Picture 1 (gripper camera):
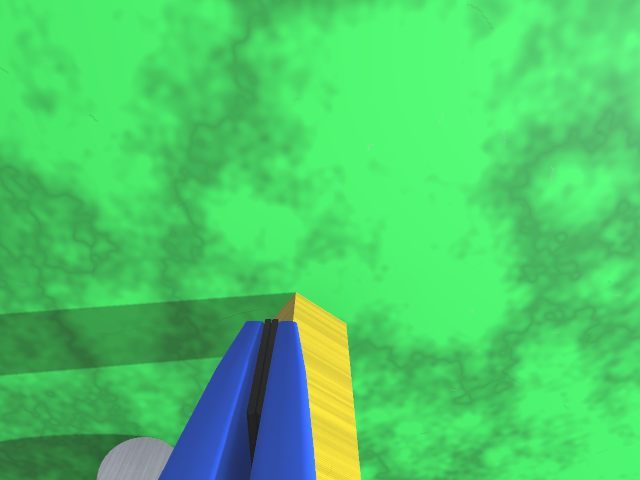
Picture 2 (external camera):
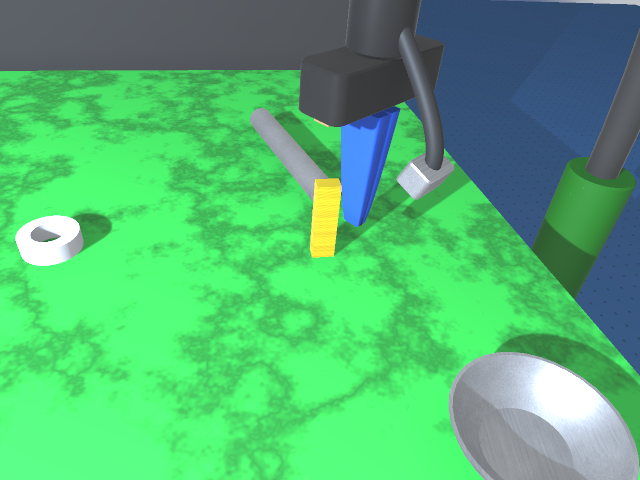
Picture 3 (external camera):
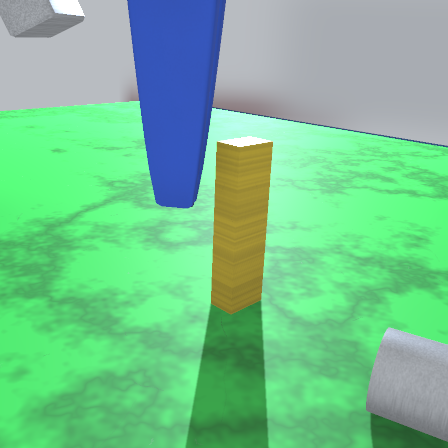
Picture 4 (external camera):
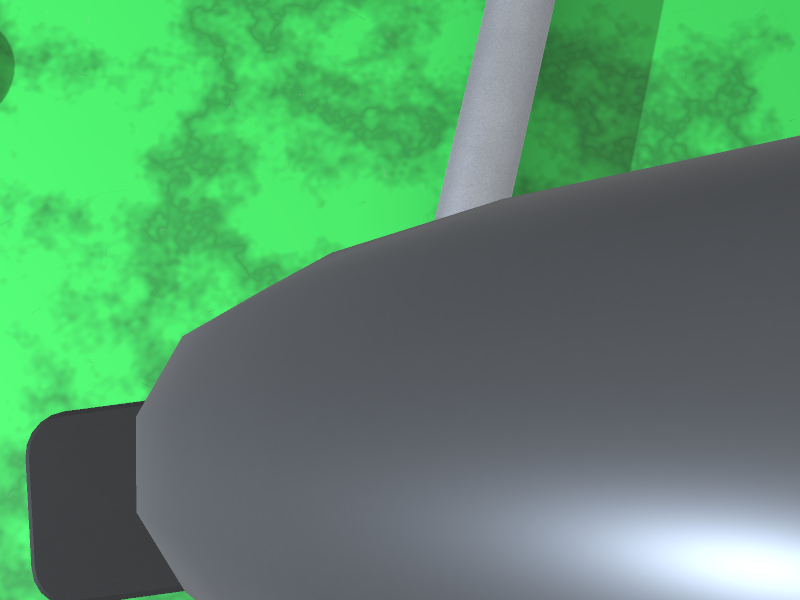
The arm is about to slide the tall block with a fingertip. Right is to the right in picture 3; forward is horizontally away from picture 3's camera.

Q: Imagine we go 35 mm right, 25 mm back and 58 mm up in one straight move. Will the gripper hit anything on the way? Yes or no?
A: Yes
